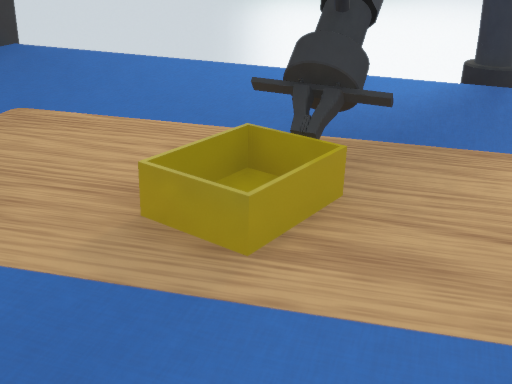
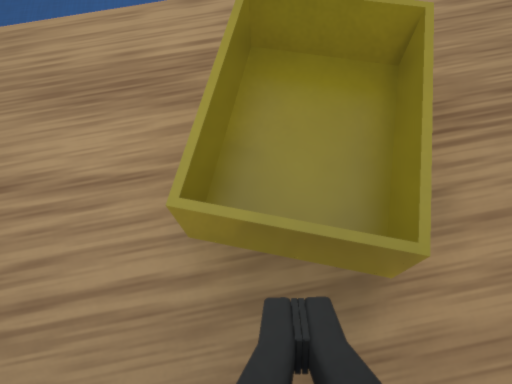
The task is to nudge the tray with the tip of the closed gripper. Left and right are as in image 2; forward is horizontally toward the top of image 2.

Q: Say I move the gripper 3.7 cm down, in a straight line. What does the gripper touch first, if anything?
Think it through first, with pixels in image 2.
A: Path of the gripper's tip: (296, 314) to (291, 321)
Height above the table: 3.1 cm to -0.6 cm
After 2.5 cm, a finger hits the table at (282, 333).
Answer: The table

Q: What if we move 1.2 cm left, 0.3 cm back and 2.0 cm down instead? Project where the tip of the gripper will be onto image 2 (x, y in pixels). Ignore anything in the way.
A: (262, 325)

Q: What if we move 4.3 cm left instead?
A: (175, 314)
